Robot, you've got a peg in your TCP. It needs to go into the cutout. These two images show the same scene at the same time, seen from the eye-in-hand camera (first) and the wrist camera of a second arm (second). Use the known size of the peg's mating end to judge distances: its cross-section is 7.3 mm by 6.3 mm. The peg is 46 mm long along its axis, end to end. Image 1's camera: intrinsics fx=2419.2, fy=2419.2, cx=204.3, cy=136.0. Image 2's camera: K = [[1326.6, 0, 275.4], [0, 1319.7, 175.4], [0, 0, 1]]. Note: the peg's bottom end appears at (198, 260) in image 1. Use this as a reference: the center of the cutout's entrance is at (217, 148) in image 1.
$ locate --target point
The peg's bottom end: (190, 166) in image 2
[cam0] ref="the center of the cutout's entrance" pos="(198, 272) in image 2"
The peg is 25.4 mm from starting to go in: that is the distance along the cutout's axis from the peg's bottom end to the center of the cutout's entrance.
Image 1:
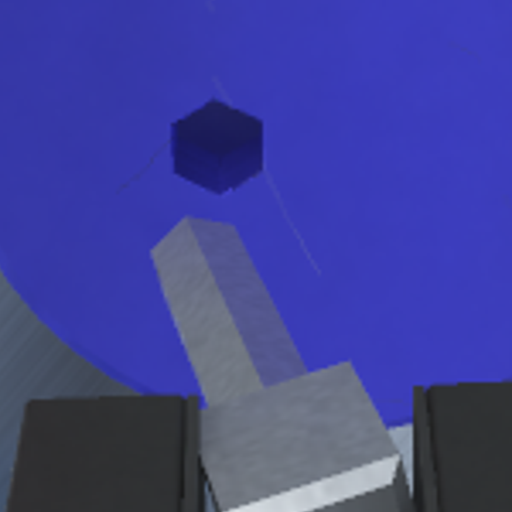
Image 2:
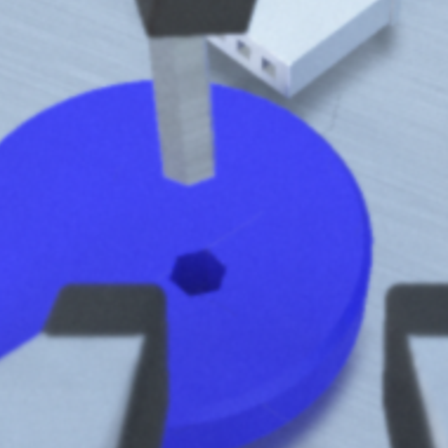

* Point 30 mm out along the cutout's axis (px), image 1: (210, 295)
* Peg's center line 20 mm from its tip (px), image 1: (250, 374)
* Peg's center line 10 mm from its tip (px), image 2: (184, 104)
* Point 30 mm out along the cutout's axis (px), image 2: (193, 137)
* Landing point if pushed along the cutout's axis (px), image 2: (194, 278)
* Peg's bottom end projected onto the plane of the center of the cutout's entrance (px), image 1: (206, 139)

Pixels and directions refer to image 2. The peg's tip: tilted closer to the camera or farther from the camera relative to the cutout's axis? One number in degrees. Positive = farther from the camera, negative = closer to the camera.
-11

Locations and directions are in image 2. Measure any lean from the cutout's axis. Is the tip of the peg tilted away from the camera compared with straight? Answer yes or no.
no

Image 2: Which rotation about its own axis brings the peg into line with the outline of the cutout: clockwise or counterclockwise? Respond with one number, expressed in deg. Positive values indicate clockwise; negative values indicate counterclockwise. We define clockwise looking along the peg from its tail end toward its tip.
12

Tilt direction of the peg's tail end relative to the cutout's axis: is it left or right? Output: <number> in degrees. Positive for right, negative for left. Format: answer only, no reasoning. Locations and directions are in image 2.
-3

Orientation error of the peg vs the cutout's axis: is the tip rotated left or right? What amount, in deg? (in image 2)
3° right

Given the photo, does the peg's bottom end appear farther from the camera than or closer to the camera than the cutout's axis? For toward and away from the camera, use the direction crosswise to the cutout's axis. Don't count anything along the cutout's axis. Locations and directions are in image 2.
Closer

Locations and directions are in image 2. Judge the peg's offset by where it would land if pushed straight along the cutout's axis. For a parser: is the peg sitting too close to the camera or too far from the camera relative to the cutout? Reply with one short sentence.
It is too close to the camera.
